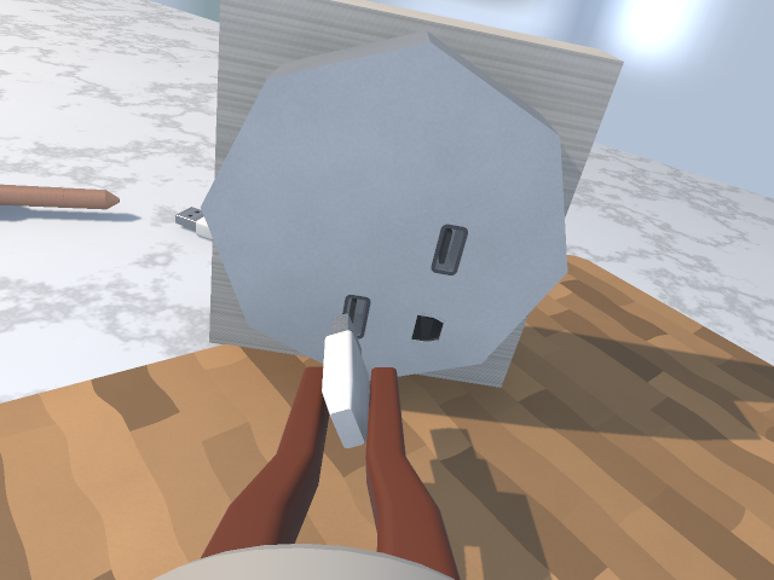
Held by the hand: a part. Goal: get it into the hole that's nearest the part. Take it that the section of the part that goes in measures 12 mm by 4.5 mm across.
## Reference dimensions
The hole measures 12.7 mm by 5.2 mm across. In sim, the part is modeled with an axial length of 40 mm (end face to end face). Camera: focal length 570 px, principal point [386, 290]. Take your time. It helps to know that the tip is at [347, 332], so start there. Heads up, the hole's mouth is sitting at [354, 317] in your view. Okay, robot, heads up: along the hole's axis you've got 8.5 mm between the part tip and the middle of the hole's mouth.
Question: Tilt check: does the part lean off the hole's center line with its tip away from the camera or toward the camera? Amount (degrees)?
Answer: Away, 4°
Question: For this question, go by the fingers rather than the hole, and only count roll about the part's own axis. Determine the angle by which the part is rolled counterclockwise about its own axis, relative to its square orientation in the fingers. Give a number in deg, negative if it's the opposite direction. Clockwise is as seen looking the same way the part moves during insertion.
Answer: 16
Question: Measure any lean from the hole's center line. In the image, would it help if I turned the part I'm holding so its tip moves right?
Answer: Yes
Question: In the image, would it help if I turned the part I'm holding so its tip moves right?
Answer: Yes
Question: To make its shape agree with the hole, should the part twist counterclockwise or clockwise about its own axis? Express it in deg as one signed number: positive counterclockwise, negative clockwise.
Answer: -27
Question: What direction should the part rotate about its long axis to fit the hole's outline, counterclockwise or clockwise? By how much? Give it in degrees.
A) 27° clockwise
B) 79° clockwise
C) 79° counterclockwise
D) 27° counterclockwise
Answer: A
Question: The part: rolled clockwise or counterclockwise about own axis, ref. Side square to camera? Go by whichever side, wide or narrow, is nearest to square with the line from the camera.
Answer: Counterclockwise
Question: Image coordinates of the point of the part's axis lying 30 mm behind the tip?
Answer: [347, 401]
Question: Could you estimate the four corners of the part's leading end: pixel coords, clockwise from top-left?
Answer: [332, 317], [348, 312], [361, 348], [346, 352]
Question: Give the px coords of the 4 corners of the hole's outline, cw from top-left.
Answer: [349, 297], [367, 300], [360, 336], [342, 333]
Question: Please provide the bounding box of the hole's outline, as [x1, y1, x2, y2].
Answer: [342, 297, 367, 336]
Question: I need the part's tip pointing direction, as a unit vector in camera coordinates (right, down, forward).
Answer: [-0.06, -0.45, 0.89]
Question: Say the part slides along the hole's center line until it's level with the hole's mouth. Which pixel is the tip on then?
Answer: [349, 315]
